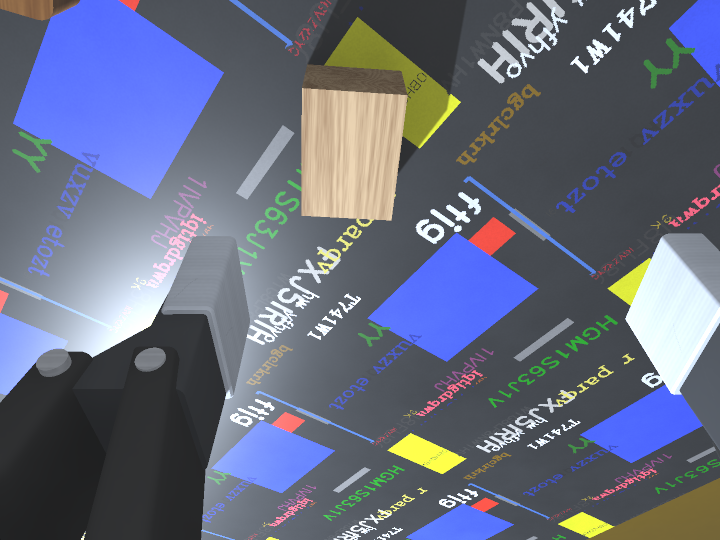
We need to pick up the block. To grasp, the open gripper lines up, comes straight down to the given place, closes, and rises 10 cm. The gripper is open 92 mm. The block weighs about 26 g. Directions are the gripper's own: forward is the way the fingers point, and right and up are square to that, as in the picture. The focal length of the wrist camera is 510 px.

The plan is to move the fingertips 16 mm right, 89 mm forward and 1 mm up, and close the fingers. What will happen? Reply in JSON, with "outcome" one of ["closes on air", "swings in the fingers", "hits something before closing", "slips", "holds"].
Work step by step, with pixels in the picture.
Open fingertips: (326, 127) and (576, 126)
Their height above the table: 12 mm
Way in: a finger hits the block at (322, 110).
Answer: {"outcome": "hits something before closing"}

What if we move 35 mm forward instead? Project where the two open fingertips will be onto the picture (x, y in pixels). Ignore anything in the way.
(263, 204) and (586, 202)

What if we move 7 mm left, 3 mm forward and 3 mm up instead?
(214, 263) and (612, 261)

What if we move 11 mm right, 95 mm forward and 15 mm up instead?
(314, 82) and (568, 82)
